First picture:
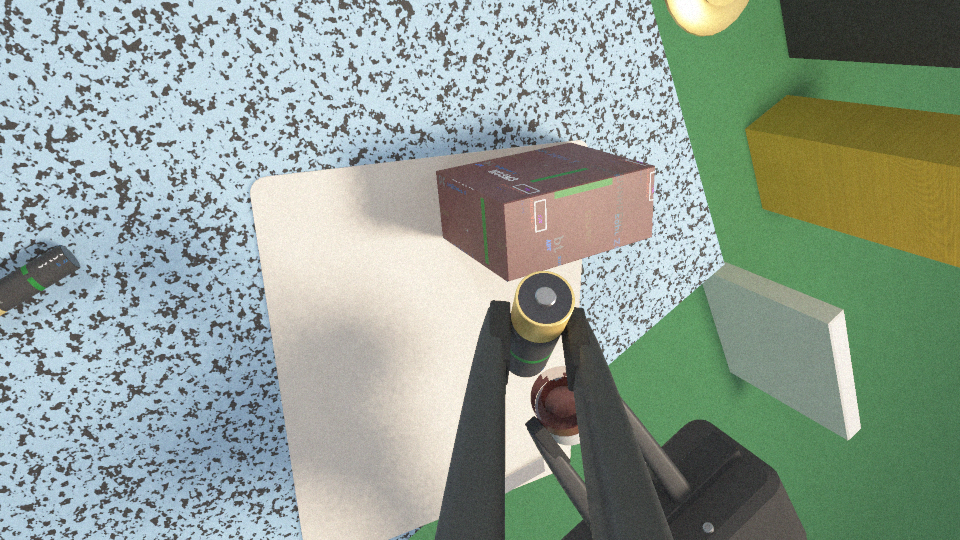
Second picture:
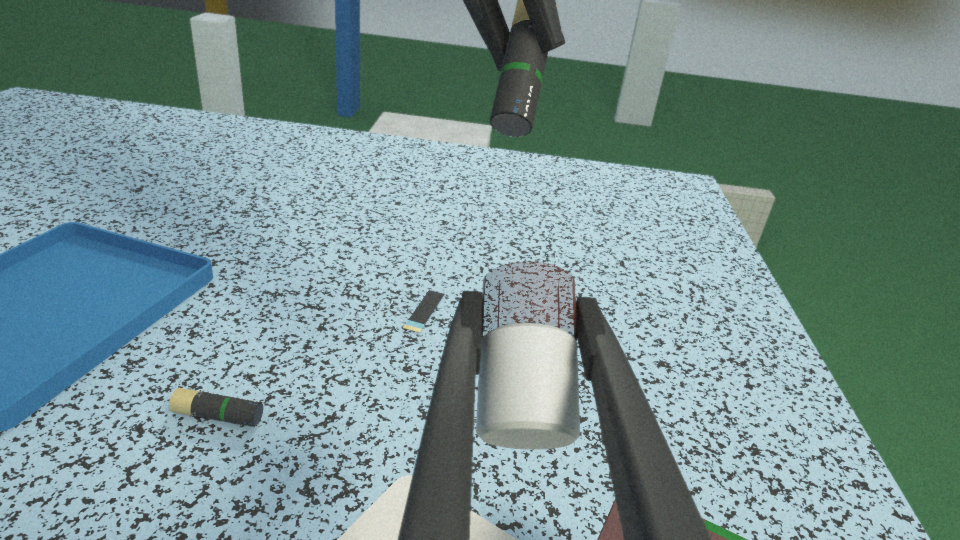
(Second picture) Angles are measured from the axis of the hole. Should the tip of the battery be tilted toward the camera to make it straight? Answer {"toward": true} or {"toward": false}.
{"toward": true}

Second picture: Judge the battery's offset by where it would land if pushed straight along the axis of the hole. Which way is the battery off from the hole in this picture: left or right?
left

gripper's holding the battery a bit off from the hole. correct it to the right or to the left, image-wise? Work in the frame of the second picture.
to the right

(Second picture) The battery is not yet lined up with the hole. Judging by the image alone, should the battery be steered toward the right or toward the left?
Toward the right

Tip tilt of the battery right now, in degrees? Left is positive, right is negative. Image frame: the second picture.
+10°

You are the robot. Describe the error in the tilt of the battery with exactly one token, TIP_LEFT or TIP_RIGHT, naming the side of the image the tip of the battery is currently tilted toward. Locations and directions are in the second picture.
TIP_LEFT

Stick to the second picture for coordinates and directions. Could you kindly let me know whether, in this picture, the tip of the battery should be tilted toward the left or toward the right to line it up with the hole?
The tip should be tilted toward the right.

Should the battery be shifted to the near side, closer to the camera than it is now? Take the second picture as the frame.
Yes

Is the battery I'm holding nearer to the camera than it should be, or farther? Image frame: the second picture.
It's farther than it should be.
